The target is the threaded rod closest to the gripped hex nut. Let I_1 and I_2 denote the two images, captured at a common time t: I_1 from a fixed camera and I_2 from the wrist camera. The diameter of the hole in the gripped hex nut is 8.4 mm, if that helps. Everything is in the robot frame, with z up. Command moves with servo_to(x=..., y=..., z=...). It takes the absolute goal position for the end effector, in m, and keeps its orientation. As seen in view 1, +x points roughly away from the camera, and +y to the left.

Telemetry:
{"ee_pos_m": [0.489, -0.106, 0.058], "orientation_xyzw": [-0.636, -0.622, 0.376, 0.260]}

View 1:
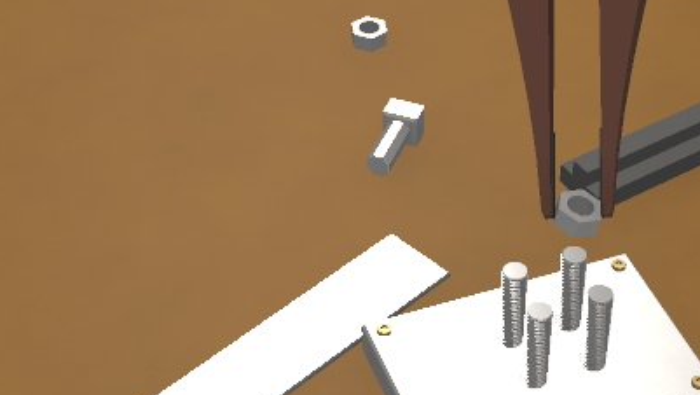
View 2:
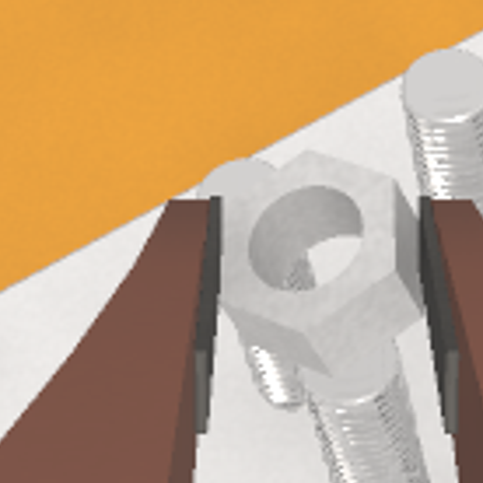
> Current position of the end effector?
[0.489, -0.106, 0.058]
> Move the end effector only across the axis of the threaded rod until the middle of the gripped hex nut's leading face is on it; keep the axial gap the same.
servo_to(x=0.488, y=-0.107, z=0.058)
